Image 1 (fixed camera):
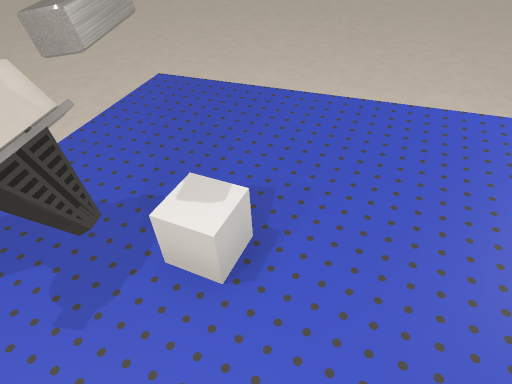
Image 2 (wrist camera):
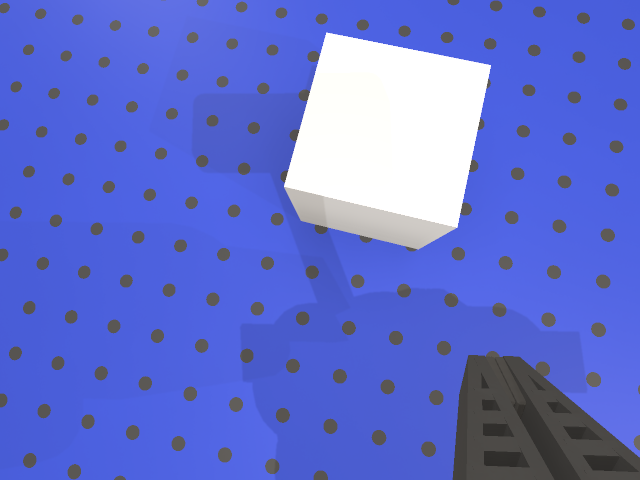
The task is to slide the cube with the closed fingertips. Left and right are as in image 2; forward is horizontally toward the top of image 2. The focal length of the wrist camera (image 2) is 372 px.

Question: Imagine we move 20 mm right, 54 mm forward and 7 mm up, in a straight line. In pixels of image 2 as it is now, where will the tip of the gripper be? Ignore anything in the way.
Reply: (554, 189)

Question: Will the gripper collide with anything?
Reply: No
